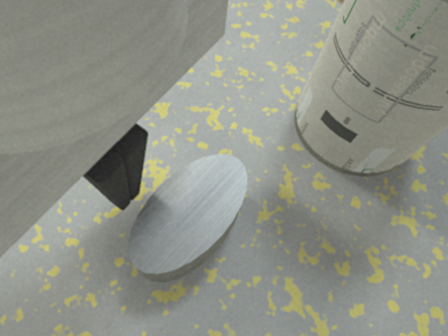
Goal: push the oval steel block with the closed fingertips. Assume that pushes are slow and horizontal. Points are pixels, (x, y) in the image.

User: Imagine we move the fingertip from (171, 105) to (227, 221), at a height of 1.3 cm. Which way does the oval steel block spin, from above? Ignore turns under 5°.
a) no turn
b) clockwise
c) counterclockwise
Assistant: b

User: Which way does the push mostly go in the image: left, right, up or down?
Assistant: down
